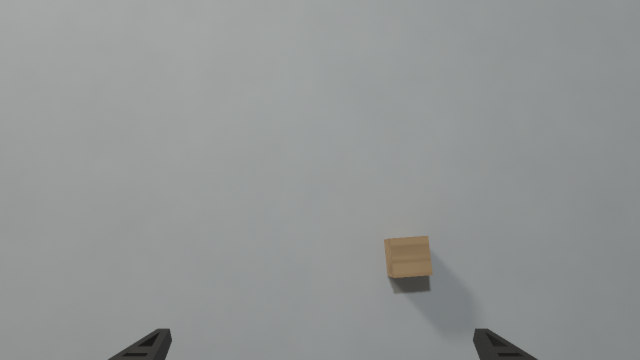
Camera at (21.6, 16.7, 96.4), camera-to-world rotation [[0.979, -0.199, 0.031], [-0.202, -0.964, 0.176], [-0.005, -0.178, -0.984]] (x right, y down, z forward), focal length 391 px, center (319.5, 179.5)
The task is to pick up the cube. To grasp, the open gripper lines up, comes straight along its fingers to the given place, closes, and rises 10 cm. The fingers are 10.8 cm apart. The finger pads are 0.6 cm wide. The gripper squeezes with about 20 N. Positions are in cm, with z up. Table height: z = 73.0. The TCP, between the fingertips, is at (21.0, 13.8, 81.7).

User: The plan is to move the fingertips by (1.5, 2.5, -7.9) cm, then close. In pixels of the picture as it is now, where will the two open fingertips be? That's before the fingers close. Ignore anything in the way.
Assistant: (243, 253) and (433, 253)

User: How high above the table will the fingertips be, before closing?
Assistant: 0.8 cm

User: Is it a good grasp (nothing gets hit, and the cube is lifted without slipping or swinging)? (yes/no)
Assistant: yes
